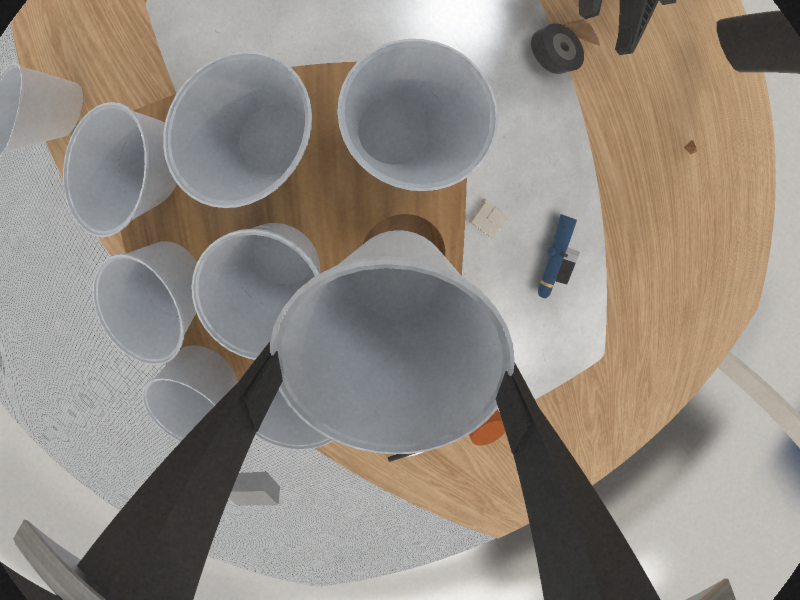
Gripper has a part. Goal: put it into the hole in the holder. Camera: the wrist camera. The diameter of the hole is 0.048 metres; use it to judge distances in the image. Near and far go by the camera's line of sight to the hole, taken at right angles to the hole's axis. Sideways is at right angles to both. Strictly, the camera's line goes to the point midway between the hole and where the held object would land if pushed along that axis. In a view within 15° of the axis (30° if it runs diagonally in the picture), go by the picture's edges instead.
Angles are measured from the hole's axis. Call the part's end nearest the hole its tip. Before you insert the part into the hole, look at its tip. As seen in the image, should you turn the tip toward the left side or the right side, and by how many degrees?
The left side, 9.8 degrees

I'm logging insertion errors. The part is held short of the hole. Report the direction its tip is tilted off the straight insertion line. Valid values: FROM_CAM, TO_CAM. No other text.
FROM_CAM

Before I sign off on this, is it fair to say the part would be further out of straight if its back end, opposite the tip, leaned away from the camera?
No

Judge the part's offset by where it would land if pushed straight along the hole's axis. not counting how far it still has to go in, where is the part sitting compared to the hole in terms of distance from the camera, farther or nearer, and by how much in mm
nearer, 3.8 mm

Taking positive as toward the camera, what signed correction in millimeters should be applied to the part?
-3.8 mm

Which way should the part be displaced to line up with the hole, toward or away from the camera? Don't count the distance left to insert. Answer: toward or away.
away

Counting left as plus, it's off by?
7.1 mm

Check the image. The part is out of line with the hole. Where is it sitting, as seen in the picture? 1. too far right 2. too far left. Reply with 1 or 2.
2
